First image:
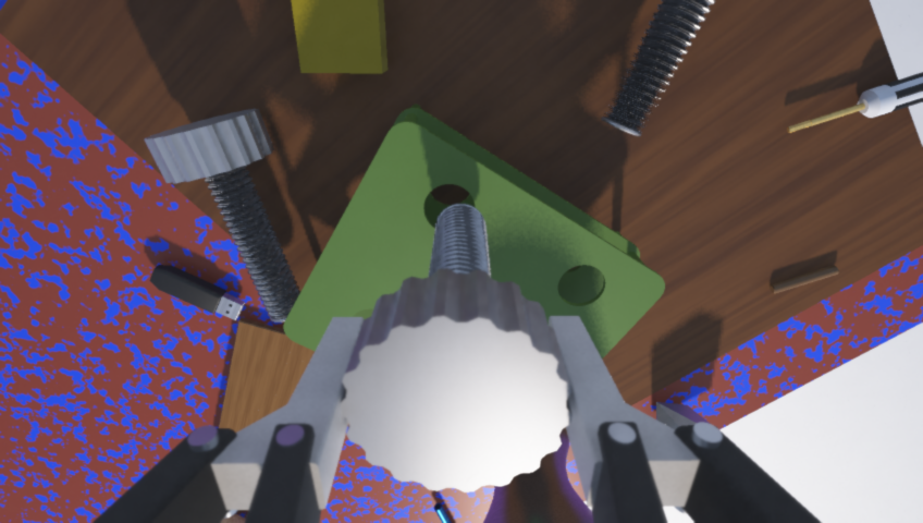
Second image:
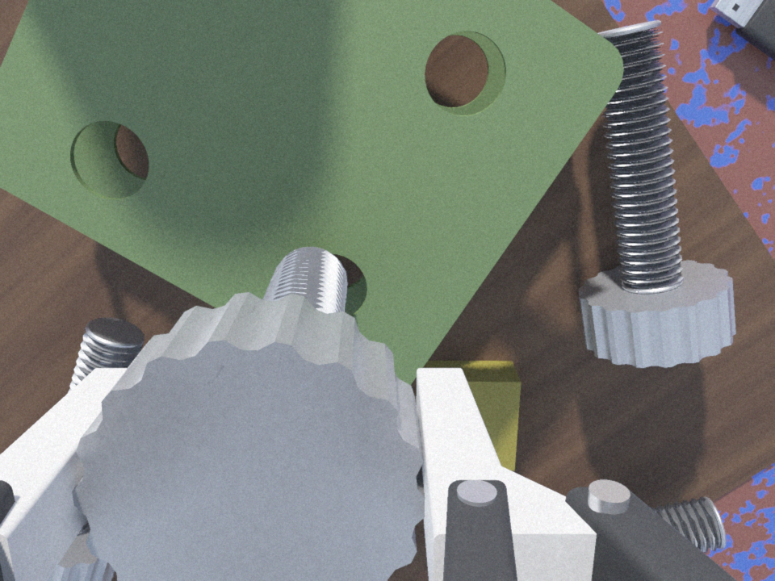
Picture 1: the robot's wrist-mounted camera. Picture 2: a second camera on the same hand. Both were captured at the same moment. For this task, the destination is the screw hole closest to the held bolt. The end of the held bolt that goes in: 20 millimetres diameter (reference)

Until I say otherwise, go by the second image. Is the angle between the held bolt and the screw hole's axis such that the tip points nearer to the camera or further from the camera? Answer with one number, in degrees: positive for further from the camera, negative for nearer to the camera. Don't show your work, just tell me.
0
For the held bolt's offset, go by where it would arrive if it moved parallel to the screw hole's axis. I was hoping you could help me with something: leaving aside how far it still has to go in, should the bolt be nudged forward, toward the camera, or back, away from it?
back
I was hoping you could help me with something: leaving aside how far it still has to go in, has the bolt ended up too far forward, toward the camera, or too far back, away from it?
forward
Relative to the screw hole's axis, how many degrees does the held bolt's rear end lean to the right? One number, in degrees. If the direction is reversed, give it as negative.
1
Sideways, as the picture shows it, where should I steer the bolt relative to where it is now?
Further right
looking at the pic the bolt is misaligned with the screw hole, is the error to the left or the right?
to the left
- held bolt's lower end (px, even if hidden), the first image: (461, 225)
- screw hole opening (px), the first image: (449, 208)
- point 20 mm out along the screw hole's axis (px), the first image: (448, 228)
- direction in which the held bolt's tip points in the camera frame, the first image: [0.01, -0.45, 0.89]
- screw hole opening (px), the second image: (330, 289)
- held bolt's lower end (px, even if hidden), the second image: (311, 280)
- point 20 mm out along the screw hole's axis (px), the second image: (324, 313)
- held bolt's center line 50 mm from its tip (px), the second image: (291, 353)
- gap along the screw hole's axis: 7 mm
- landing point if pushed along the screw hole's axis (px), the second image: (313, 273)
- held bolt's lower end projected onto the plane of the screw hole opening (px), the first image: (460, 219)
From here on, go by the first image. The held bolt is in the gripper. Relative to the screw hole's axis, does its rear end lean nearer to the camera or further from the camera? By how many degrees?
0 deg
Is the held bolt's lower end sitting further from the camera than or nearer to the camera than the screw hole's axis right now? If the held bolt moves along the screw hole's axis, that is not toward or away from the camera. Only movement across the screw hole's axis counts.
further
